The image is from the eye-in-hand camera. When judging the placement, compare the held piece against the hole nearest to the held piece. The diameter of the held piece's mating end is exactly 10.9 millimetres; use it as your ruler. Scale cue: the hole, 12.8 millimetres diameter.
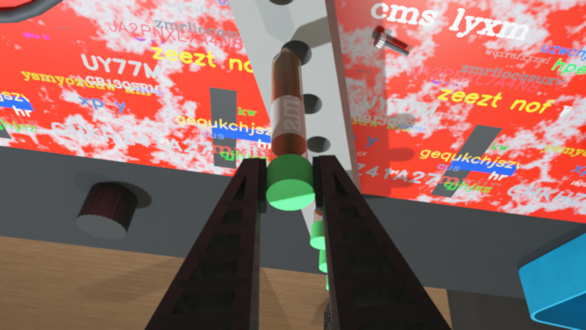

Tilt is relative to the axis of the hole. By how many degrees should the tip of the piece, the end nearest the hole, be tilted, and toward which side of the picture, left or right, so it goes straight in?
6° to the right
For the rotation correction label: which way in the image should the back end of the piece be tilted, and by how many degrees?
Left, 6°
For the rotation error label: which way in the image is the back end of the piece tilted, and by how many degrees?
Right, 6°
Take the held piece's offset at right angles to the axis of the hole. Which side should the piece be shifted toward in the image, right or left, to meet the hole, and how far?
Right, 4 mm
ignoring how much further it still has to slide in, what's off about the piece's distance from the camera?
it's too close
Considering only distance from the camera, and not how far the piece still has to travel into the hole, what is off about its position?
It is too close to the camera
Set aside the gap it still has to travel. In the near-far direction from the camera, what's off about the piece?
It's too near the camera.
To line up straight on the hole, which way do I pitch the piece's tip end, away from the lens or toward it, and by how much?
Toward the lens, 6°
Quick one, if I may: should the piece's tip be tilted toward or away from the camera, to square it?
Toward
